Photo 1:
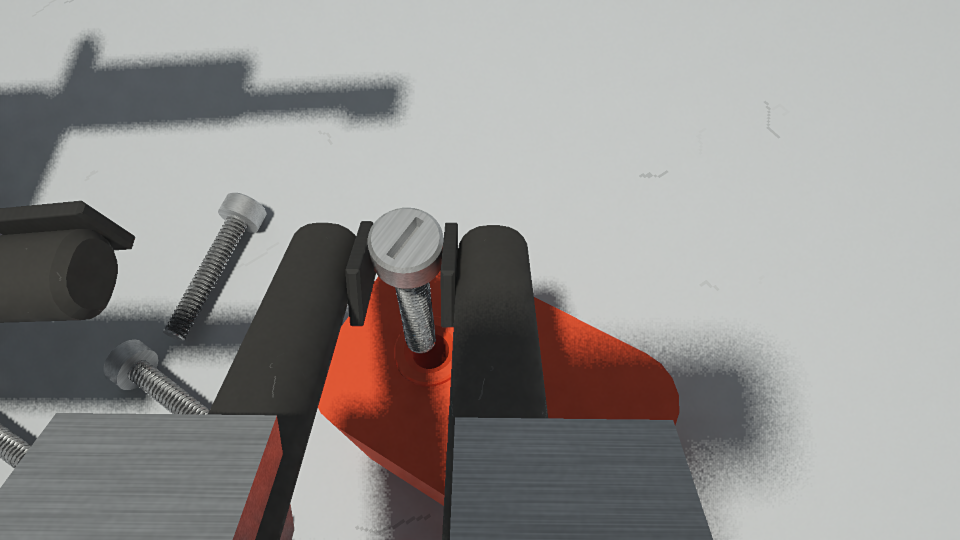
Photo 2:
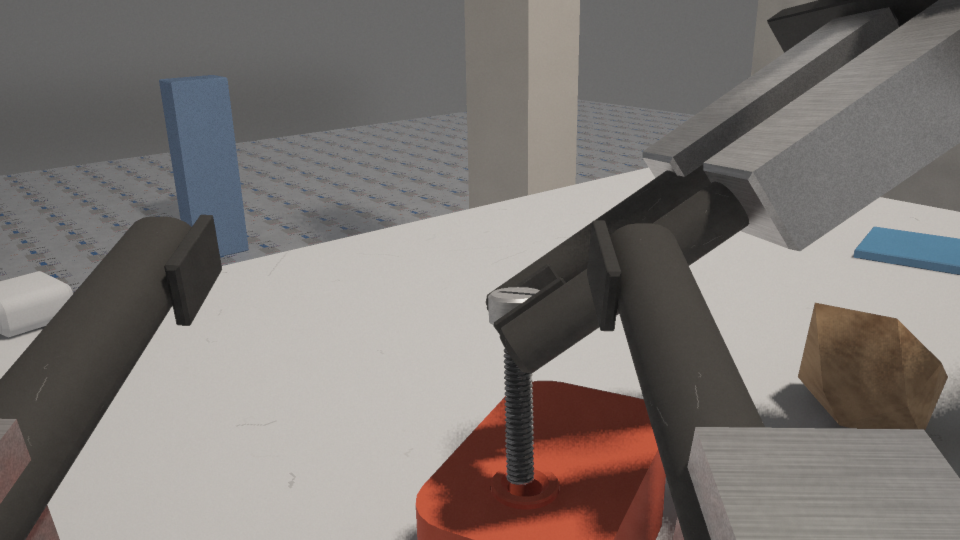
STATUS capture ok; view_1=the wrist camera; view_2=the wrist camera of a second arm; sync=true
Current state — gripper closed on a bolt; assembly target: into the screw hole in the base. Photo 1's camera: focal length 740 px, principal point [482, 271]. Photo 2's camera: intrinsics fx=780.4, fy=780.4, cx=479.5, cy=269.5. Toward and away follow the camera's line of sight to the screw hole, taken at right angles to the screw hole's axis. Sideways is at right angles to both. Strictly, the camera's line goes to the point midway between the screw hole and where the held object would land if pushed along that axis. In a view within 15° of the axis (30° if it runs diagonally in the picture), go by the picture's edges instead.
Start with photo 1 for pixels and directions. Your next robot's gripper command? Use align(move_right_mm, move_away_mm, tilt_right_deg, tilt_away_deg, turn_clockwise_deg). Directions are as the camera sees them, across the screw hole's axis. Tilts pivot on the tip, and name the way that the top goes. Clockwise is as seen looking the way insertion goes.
align(0.7, -1.7, -7, 4, 0)
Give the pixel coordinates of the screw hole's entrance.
[429, 348]
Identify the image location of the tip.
[420, 340]
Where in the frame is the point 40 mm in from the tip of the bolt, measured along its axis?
[405, 239]
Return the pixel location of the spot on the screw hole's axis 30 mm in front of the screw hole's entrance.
[395, 281]
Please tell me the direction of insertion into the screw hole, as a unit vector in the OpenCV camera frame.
[0.12, 0.46, 0.88]
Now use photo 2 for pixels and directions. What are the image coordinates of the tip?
[520, 479]
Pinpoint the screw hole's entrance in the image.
[524, 481]
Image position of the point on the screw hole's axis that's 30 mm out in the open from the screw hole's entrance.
[525, 355]
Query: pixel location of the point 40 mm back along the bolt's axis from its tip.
[516, 295]
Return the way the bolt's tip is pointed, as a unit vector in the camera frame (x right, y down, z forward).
[0.03, 0.98, 0.21]
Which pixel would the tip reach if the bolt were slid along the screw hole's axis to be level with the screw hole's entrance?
[520, 486]
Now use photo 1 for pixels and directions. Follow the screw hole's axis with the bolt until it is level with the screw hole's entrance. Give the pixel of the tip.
[422, 343]
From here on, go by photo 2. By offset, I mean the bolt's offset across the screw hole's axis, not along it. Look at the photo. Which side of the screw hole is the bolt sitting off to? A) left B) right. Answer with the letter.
A
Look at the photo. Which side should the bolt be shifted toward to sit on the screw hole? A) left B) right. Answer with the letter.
B
